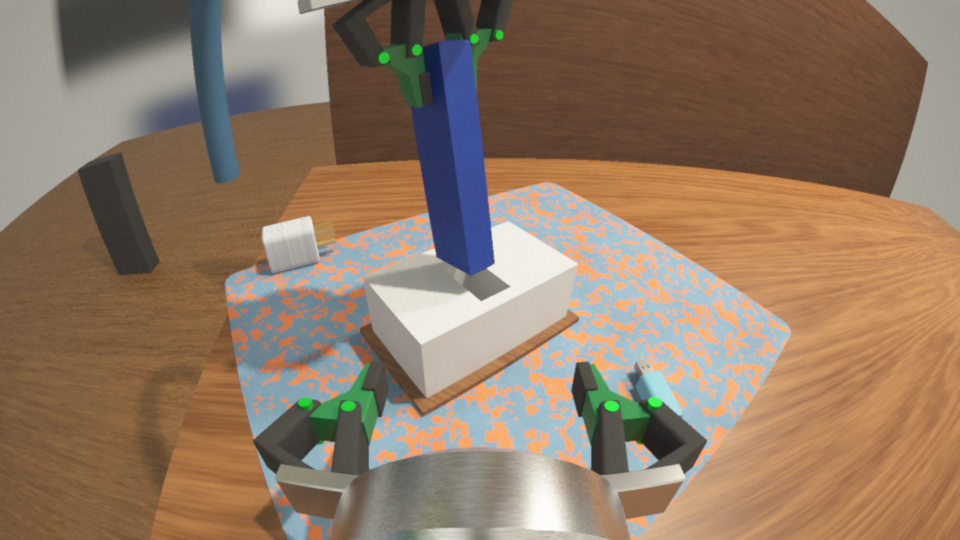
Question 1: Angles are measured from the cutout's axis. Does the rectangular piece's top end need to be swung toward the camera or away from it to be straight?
The top end needs to be swung toward the camera.

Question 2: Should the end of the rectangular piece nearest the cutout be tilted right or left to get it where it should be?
left

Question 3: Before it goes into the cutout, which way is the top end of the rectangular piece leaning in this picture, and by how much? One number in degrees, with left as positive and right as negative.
8°

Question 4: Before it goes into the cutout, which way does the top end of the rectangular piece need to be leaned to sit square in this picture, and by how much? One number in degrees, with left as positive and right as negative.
-8°

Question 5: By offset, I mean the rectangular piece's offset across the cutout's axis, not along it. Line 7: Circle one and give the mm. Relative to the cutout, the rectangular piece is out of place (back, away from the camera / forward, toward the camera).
Back, away from the camera, 1.8 mm

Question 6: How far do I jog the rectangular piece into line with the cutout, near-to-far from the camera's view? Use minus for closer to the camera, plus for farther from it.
-1.8 mm

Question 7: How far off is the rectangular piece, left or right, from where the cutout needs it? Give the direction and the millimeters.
6.0 mm left

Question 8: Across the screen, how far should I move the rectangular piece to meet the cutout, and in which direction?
6.0 mm to the right
